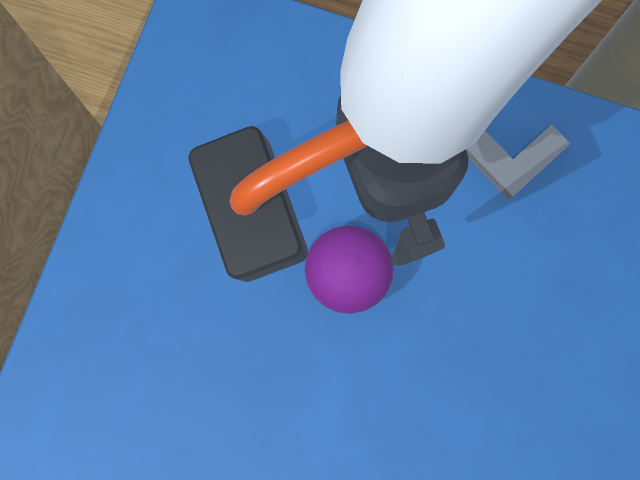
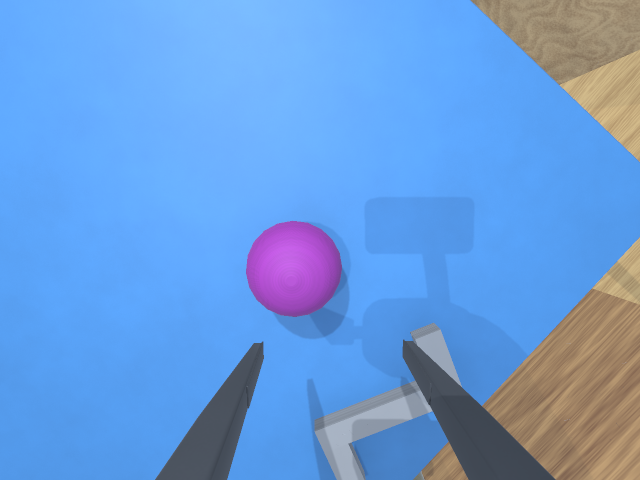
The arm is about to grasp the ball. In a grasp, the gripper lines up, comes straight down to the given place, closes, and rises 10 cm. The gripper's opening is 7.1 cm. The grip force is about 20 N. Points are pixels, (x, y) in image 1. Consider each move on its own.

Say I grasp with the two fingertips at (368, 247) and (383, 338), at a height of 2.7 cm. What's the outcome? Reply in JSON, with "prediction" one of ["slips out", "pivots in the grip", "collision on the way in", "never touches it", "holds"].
{"prediction": "collision on the way in"}

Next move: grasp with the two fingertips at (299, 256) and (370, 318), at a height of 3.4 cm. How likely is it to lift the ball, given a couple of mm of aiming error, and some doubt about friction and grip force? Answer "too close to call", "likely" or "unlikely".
too close to call
